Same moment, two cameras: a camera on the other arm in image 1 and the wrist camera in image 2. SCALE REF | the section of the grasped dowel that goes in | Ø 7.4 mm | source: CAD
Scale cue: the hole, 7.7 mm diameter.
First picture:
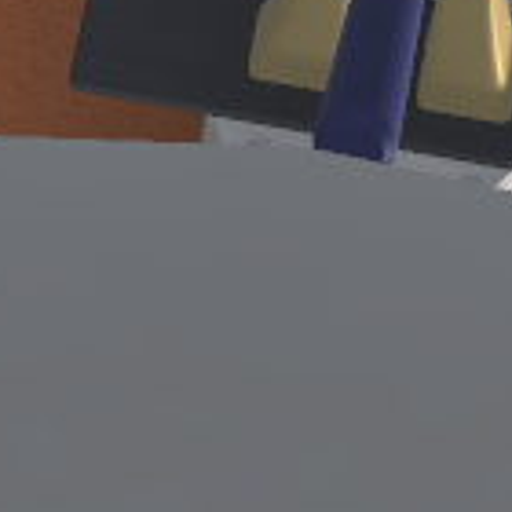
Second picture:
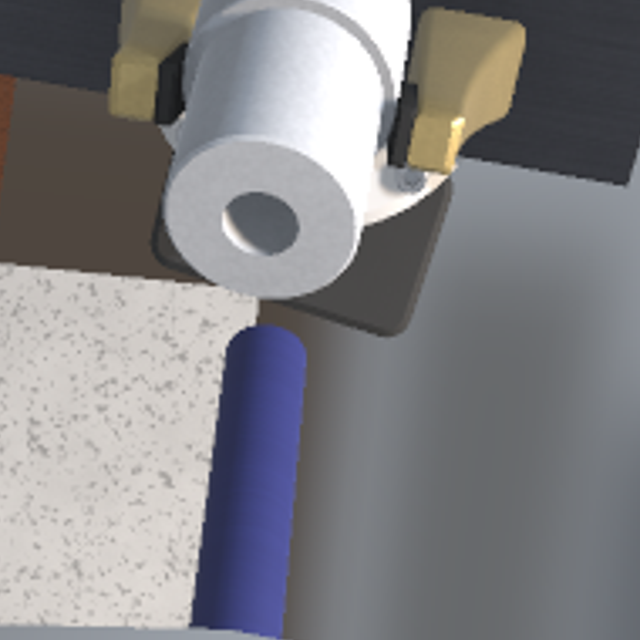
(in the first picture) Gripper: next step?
Swing the grasped dowel's back end 4° to the left and 4° nearer to the camera, pivoting on its tip. Move the grasped dowel 3 mm to the left and 3 mm nearer to the camera. Then push it straight in.
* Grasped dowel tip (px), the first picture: [353, 152]
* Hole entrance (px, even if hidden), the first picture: [300, 262]
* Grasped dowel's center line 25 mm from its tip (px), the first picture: [382, 20]
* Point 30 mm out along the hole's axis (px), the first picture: [328, 45]
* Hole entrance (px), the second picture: [260, 224]
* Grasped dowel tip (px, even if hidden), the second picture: [266, 348]
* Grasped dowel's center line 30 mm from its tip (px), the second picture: [237, 613]
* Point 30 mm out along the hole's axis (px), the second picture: [207, 462]
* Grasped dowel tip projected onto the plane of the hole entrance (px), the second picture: [295, 207]
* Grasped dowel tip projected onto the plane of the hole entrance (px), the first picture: [339, 294]
